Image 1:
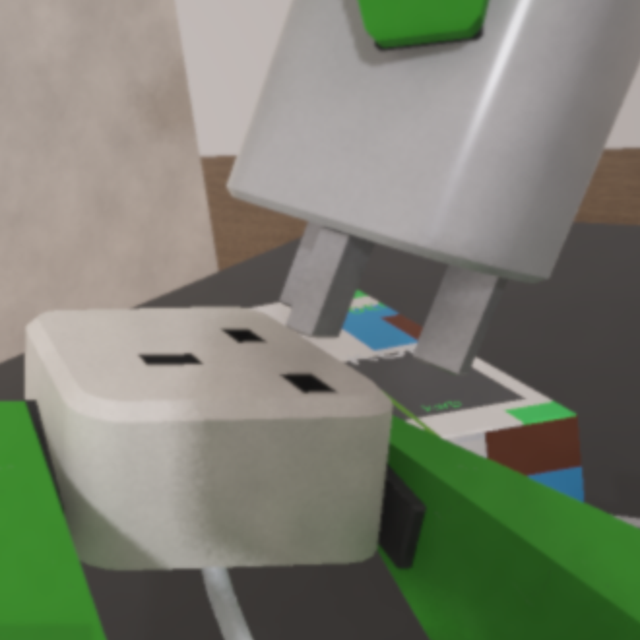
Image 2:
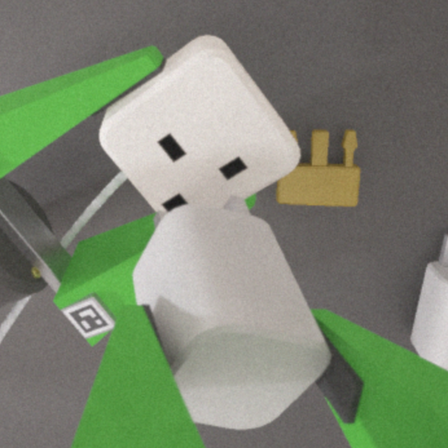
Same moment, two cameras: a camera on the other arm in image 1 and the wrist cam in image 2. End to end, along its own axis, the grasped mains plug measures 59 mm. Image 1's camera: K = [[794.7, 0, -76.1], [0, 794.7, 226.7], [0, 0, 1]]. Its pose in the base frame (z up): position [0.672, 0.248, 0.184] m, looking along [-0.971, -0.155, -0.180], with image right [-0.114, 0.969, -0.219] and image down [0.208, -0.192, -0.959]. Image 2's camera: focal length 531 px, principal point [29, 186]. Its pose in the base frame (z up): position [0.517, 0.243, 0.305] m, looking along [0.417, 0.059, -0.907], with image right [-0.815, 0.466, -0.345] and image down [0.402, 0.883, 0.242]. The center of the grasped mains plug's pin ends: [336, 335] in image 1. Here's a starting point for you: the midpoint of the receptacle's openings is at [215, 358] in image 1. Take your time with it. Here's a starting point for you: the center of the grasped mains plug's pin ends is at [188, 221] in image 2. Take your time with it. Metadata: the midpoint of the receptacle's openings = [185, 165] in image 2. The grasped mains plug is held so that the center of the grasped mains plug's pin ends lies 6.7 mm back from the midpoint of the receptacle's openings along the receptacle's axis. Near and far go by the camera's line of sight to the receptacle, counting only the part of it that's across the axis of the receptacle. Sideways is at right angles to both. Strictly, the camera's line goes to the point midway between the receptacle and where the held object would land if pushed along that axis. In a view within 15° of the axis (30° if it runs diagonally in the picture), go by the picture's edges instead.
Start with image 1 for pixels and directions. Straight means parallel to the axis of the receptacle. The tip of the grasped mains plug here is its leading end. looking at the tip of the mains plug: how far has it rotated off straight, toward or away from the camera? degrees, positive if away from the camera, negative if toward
-7°
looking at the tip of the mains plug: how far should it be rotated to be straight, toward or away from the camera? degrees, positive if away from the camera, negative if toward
+7°
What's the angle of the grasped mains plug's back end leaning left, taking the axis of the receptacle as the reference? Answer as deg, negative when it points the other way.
-14
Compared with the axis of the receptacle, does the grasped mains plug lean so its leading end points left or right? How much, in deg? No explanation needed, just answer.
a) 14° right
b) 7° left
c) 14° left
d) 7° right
c
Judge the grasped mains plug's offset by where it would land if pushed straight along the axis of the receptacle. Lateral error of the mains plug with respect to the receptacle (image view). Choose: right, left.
Right
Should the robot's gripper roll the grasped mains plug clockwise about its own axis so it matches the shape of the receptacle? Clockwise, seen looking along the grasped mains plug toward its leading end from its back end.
yes
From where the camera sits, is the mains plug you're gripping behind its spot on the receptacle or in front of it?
In front
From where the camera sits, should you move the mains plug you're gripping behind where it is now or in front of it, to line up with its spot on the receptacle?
Behind
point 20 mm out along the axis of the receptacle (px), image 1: [223, 238]
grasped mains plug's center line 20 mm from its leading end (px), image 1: [384, 209]
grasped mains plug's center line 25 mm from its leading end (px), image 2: [205, 277]
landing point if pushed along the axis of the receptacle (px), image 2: [187, 211]
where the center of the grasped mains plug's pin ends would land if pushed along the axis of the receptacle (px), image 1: [332, 377]
